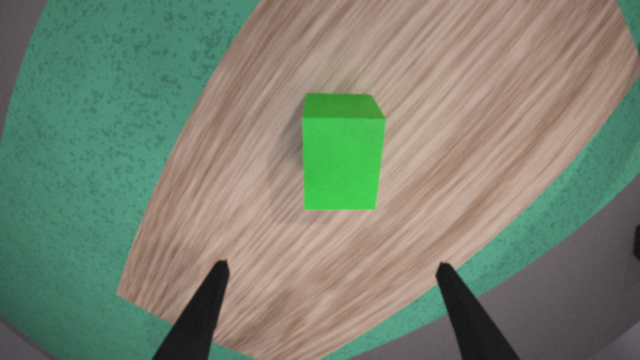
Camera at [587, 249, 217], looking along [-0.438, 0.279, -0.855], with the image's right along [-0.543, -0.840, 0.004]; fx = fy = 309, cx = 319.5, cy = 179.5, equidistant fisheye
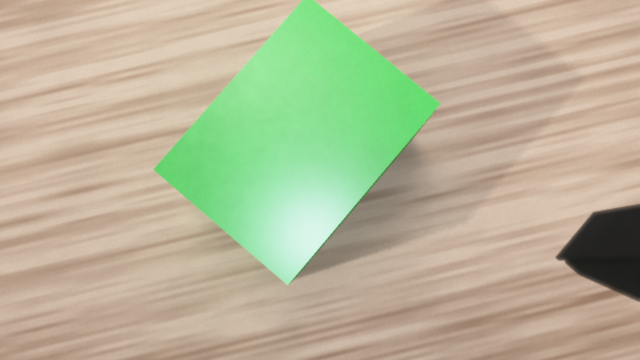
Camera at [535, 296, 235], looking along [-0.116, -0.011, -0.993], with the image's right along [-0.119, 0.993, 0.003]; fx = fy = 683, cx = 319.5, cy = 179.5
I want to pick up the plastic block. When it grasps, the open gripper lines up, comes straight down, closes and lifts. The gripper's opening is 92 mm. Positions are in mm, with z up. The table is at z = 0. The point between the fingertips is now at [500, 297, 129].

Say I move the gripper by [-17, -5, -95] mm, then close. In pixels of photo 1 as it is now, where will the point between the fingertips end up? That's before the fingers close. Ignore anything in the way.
[348, 178]

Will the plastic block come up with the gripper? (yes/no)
yes
